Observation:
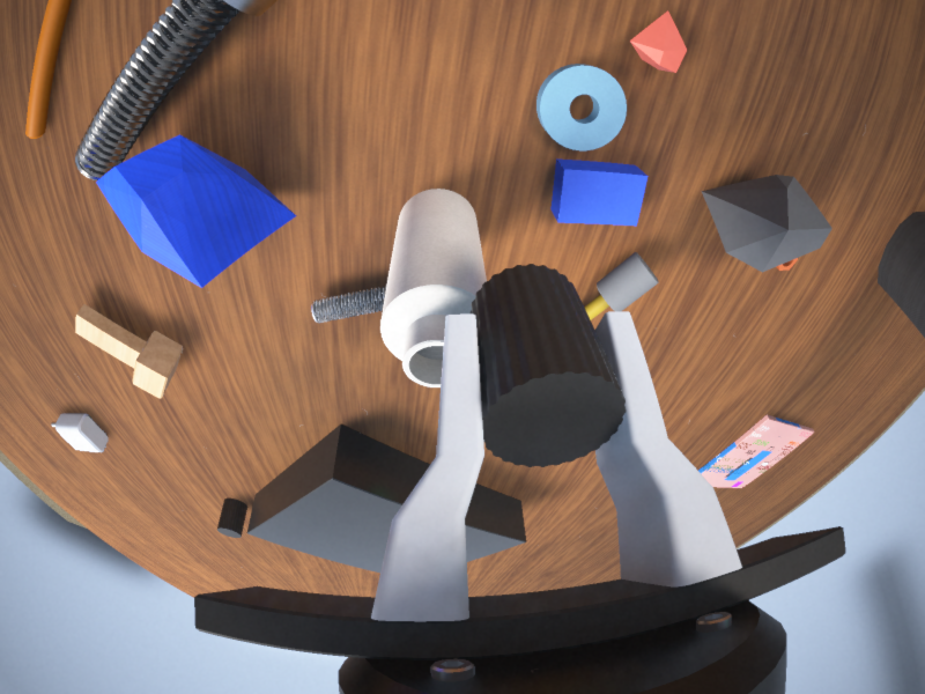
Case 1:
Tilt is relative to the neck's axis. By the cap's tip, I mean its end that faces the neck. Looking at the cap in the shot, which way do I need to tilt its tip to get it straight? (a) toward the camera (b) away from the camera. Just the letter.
a

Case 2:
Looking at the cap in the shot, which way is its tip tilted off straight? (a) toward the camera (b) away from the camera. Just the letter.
b

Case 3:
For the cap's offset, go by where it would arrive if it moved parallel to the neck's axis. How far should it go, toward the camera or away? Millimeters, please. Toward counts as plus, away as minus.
-14 mm

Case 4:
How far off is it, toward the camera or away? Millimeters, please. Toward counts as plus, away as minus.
+14 mm

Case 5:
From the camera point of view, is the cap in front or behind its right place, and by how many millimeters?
In front, 14 mm

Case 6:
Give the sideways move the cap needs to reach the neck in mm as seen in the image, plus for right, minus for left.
-21 mm
